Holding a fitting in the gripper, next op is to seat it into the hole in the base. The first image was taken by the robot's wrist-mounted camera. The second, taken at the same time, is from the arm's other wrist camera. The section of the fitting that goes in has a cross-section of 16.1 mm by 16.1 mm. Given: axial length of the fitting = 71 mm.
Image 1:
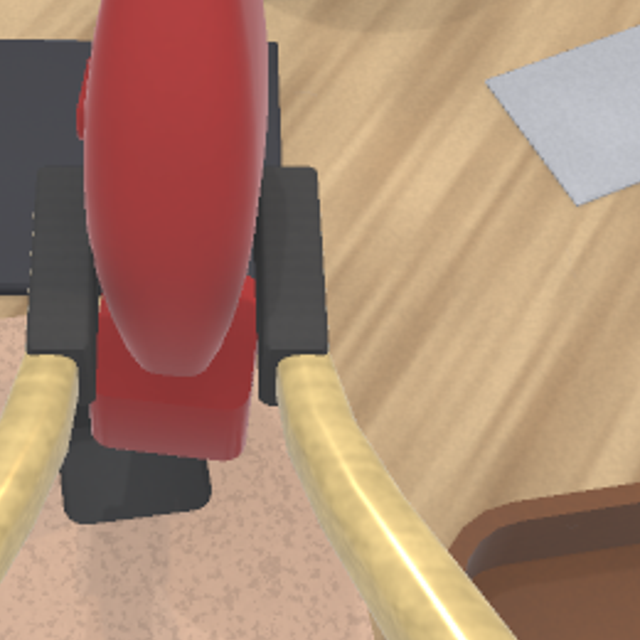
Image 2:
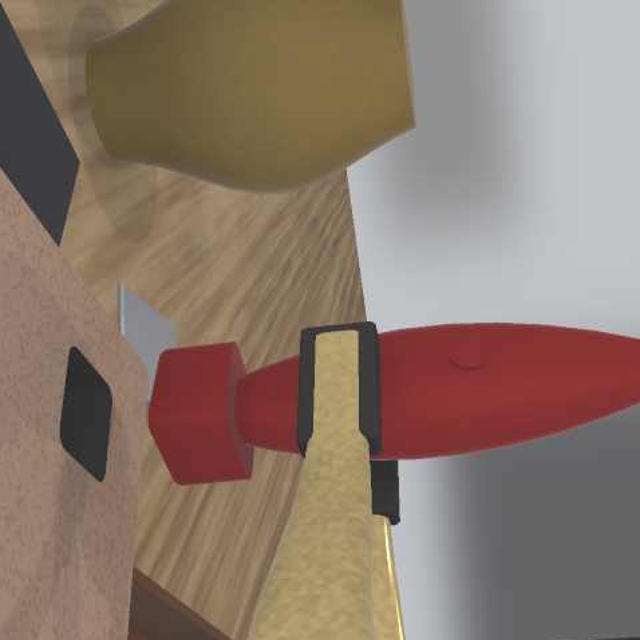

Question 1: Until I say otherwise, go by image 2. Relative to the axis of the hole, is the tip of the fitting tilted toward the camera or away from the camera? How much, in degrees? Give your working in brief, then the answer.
If it were straight, the fitting would be seen about 72° from end-on
It's seen about 72° from end-on
Its back end leans 72 - 72 = 0°
=> 0 deg

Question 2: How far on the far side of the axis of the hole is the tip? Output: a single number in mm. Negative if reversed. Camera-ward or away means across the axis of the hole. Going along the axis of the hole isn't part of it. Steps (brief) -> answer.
Image 2: tip at (169, 418), hole at (87, 415)
Image 1: tip at (175, 390), hole at (131, 450)
Let g be the gap along the axis, d the offset away from image 2's camera, and s the offset downward in image 2
s ≈ 1.6 mm
In image 2 it looks 11.7 mm out along the axis: 0.92 g + 0.39 d = 11.7
In image 1 it looks 5.0 mm across the axis (right is positive): 0.85 d + 0.53 s = 5.0
Solving: g = 10.6 mm, d = 4.9 mm
=> 4.9

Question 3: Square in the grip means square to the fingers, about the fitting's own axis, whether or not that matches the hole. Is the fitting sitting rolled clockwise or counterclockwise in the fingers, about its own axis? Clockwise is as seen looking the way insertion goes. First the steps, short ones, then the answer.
Across its tip, its midline runs from (162, 457) to (176, 381)
Square in the fingers, that would run from (164, 461) to (174, 377)
So it's rolled about 8° clockwise
=> Clockwise

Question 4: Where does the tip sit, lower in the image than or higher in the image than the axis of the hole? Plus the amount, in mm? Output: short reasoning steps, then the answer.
Tip at (169, 418), hole at (87, 415)
Gap along the axis ≈ 10.7 mm
Pushed straight in, it lands at (101, 424)
Its miss has a component of 10.8 px down in the image
Scale that way ≈ 6.7 px/mm
Offset = 10.8 / 6.7 = 1.6 mm
=> Lower, 1.6 mm

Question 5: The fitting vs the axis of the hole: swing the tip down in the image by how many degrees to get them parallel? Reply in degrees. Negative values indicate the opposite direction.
0

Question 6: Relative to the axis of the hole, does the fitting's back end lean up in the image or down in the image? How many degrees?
0 deg

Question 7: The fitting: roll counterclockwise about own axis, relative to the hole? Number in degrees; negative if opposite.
-16

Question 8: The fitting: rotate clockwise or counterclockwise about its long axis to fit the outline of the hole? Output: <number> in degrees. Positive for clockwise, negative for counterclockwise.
-16

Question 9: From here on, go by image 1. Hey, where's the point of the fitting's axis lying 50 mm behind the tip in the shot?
(177, 71)

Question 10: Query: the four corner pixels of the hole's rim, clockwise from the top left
(50, 396), (192, 378), (215, 507), (65, 527)

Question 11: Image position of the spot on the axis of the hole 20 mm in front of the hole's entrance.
(126, 358)

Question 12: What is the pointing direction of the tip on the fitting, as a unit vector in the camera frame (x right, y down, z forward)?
[0.00, 0.58, 0.81]

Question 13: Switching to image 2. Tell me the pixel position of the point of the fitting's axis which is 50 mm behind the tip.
(504, 383)

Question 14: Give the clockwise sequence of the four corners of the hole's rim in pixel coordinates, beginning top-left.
(70, 339), (113, 391), (104, 486), (57, 443)

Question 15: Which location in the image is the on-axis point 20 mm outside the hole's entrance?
(219, 402)

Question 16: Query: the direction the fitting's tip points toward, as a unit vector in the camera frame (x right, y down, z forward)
[-0.99, 0.10, 0.12]

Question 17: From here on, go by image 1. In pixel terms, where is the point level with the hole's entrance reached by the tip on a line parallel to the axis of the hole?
(175, 438)

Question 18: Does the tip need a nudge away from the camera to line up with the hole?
No

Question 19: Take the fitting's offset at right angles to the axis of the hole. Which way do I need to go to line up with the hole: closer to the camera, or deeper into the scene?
Closer to the camera.
